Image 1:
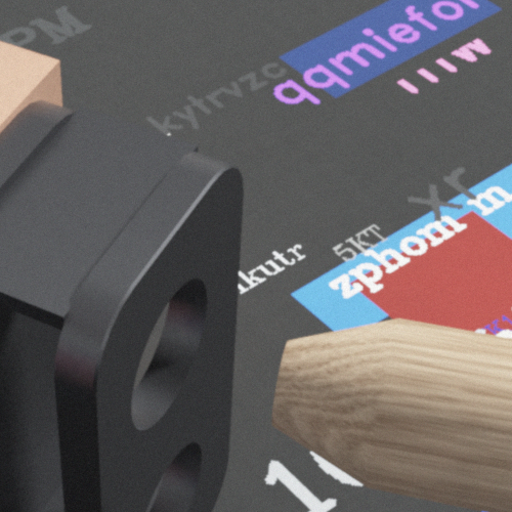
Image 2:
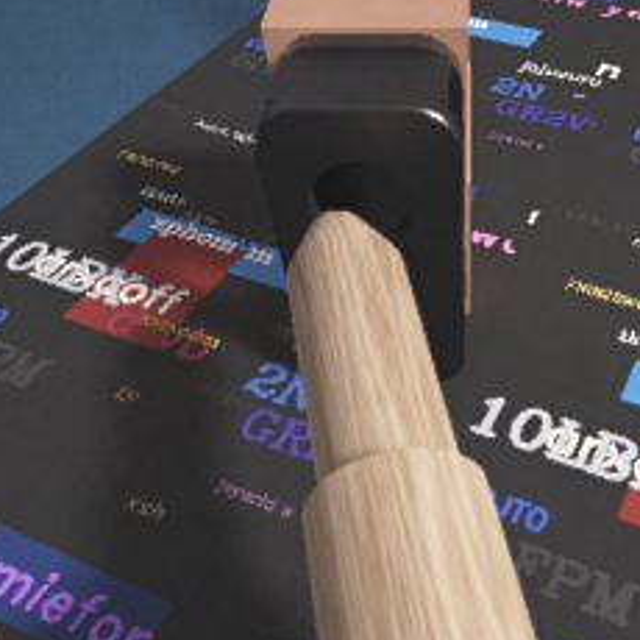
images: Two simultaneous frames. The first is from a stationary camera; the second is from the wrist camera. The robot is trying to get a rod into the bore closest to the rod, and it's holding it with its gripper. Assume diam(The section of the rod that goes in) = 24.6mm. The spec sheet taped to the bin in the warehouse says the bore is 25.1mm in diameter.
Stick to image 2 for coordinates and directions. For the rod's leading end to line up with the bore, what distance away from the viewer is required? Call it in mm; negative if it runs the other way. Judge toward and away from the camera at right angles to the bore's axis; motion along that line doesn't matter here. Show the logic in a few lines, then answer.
Image 2: leading end at x=337, y=235, bore at x=361, y=208
Image 1: leading end at x=280, y=383, bore at x=170, y=354
Let g be the gap along the axis, d the offset away from image 2's camera, and s the offset to the right in image 2
s ≈ -4.5 mm
In image 2 it looks 6.7 mm out along the axis: 0.6 g + 0.8 d + 0.02 s = 6.7
In image 1 it looks 16.3 mm out along the axis: 0.95 g + 0.18 d + 0.24 s = 16.3
Solving: g = 19.5 mm, d = -6.1 mm
Final answer: 6.1
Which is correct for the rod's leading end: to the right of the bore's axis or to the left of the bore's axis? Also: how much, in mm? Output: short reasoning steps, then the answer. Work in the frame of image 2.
Leading end at x=337, y=235, bore at x=361, y=208
Gap along the axis ≈ 19.4 mm
Pushed straight in, it lands at x=345, y=182
Its miss has a component of 19.1 px to the left
Scale that way ≈ 4.27 px/mm
Offset = 19.1 / 4.27 = 4.5 mm
Final answer: Left, 4.5 mm
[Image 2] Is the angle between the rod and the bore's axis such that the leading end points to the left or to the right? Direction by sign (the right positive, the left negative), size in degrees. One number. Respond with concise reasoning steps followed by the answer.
Leading end at x=337, y=235
50 mm back along its center line: x=374, y=404
If it were straight, that would be at x=308, y=410
The difference has a component of 64.5 px to the right
At about 5.58 px/mm, that's 64.5 / 5.58 = 11.6 mm
Its tail end leans asin(11.6 / 50) = 13° that way, so its leading end points to the left
Final answer: -13
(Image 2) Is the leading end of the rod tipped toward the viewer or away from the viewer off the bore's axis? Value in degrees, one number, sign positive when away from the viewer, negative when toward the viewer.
4
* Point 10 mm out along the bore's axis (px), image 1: x=228, y=378
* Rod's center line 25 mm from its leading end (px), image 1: x=456, y=417
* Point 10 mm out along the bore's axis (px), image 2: x=357, y=234
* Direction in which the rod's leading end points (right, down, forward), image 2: [-0.24, -0.78, 0.58]
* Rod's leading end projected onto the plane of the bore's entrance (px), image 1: x=161, y=336
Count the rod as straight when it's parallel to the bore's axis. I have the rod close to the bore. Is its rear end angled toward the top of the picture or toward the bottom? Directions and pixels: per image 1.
Top
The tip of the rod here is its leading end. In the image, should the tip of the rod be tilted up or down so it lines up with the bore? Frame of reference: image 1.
up
